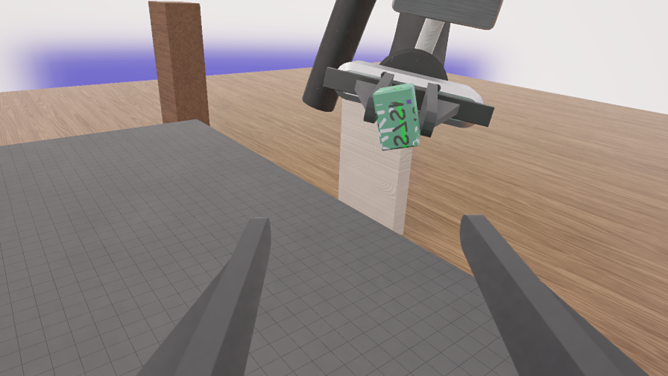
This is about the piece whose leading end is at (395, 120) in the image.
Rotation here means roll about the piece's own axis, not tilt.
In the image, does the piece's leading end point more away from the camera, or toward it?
Toward
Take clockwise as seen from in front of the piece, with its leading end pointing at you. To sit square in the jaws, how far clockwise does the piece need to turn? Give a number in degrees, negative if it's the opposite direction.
23
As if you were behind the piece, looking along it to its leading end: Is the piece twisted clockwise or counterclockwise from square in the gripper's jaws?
Clockwise
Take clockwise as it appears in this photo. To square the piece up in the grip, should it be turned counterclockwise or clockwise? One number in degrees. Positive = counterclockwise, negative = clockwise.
-23
